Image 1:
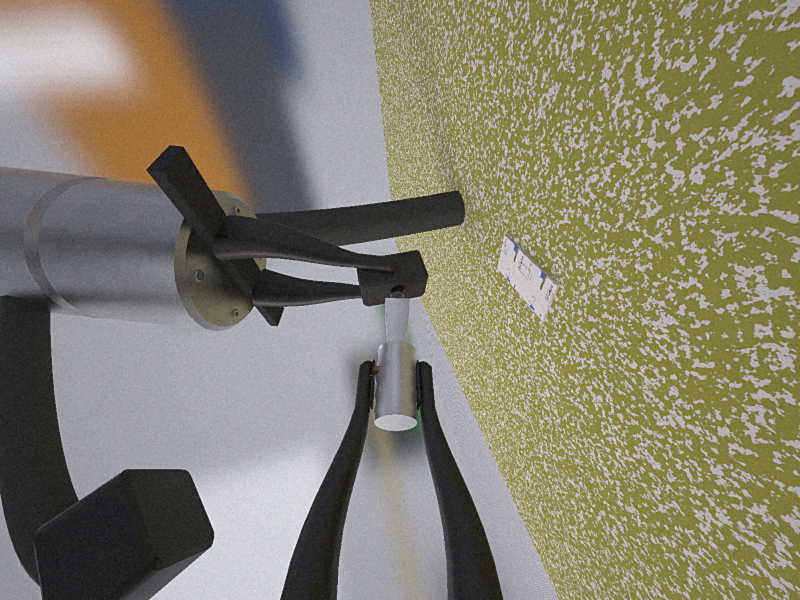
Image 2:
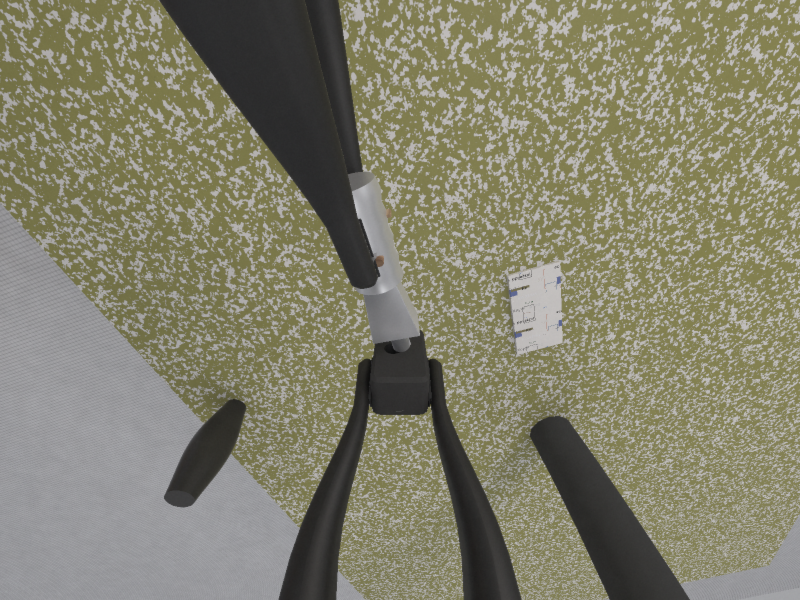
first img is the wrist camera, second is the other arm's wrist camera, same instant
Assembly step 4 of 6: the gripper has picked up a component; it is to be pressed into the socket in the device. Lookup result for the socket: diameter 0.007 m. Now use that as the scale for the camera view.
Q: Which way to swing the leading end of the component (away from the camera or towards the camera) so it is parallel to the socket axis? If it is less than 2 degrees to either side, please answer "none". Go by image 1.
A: towards
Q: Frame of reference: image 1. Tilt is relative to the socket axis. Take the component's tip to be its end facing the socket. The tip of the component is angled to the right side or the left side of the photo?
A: It is angled to the right side.
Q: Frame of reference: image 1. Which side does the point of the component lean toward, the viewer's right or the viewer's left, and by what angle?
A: The viewer's right, 12.0°
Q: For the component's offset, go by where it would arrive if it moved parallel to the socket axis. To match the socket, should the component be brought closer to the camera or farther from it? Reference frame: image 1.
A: Closer
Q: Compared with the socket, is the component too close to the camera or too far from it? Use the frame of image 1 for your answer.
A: Too far
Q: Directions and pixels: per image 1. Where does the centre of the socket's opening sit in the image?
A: [397, 289]
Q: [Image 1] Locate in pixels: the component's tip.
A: [397, 295]
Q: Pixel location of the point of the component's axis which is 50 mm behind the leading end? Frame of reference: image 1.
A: [396, 391]
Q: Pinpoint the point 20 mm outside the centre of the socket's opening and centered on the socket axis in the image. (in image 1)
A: [408, 325]
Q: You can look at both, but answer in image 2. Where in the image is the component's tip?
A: [401, 345]
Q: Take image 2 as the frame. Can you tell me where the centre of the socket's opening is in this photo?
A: [393, 348]
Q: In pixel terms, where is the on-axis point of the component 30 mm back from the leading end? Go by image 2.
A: [380, 284]
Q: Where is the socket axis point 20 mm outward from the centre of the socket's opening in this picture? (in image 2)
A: [392, 301]
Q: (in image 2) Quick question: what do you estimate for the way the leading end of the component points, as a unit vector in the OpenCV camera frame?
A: [0.22, 0.73, 0.64]
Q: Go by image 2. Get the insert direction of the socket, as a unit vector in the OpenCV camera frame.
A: [0.00, 0.90, 0.44]
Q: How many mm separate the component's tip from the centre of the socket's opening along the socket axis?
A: 2 mm
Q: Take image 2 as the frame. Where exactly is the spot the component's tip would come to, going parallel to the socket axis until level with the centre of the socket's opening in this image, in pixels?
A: [401, 349]
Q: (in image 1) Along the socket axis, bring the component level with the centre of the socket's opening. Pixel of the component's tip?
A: [396, 293]
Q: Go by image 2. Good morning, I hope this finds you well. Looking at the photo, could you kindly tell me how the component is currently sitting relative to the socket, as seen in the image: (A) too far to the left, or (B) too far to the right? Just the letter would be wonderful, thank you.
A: B
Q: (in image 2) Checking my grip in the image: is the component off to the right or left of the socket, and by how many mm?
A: Right, 3 mm
